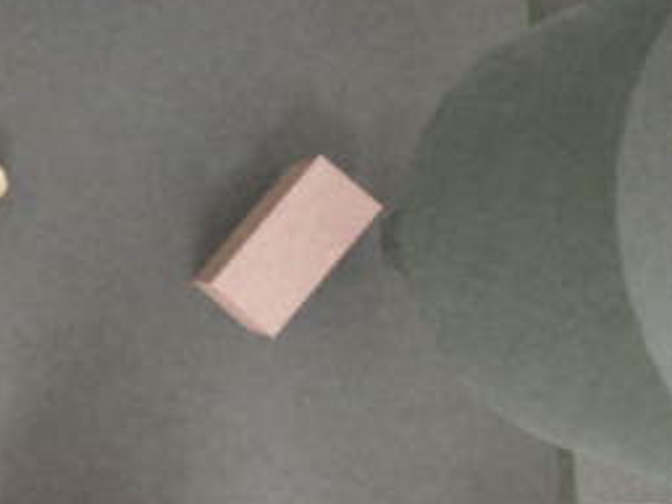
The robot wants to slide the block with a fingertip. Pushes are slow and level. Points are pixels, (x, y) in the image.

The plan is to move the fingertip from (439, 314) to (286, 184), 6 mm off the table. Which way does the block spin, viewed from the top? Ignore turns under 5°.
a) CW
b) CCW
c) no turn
b
